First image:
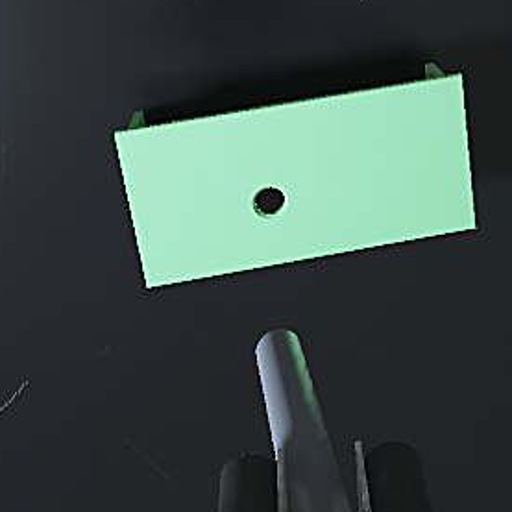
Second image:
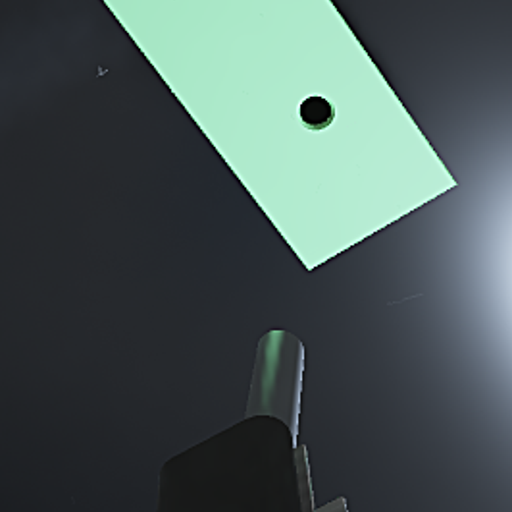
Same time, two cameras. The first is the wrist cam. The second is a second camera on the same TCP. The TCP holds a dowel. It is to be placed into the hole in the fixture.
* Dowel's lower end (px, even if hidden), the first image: (278,348)
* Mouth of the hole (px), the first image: (270,202)
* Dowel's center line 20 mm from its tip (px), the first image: (295,420)
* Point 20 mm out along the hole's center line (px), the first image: (274,234)
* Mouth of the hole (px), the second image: (315,112)
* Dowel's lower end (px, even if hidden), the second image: (281,348)
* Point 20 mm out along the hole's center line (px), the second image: (319,141)
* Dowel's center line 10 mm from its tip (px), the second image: (275,387)
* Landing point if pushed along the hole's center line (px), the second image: (277,142)
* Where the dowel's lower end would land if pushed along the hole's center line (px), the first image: (258,160)
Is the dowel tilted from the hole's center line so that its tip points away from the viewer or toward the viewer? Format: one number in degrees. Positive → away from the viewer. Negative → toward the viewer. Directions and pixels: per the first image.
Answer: 4.0
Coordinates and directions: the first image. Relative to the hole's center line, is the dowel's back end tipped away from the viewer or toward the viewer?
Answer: Toward
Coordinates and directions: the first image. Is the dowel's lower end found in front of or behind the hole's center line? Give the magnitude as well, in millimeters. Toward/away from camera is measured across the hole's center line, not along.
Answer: 15 mm in front
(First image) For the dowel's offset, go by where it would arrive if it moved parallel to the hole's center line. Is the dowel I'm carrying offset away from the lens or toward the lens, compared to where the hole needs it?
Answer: It's offset toward the lens.
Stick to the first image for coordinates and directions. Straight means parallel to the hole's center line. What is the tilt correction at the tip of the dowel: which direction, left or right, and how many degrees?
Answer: Right, 4.9°
